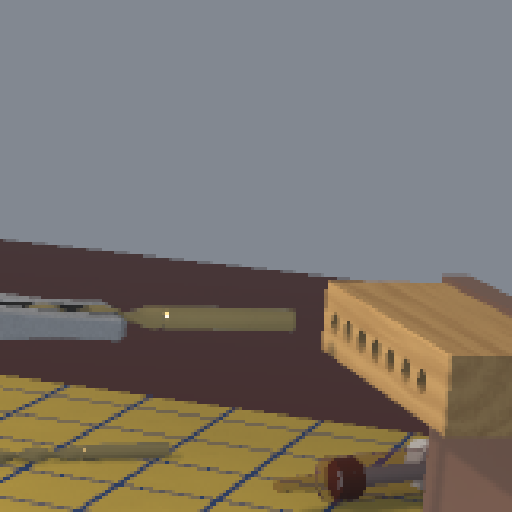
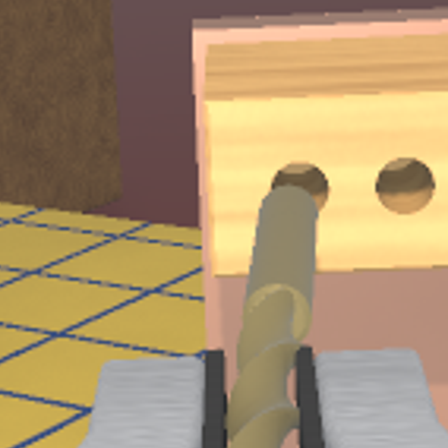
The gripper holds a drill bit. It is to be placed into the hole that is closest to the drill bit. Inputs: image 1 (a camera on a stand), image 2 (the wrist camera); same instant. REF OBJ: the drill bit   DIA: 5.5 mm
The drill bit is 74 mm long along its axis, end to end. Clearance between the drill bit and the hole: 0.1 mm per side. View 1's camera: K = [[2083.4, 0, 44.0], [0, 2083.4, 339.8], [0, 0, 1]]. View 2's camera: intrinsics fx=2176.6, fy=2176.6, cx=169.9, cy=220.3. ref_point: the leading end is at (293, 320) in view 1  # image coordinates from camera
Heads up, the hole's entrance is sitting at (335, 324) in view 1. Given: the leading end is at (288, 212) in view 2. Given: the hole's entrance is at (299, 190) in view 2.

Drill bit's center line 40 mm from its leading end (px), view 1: (135, 317)
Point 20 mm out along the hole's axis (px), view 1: (257, 323)
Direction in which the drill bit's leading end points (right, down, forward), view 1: [0.99, 0.02, 0.13]
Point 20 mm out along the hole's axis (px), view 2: (306, 245)
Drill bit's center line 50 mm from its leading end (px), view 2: (268, 392)
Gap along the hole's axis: 10.3 mm
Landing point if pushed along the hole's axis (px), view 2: (285, 185)
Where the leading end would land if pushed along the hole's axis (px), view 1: (333, 320)

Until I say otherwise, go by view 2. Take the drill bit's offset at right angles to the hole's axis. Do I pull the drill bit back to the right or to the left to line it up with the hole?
right

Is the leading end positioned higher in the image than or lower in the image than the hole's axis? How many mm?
Higher, 0.5 mm

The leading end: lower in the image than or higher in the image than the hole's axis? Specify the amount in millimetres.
Higher, 0.5 mm

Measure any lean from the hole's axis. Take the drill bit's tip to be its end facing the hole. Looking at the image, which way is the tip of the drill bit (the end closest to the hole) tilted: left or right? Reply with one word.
right

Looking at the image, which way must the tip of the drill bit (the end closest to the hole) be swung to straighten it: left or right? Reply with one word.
left
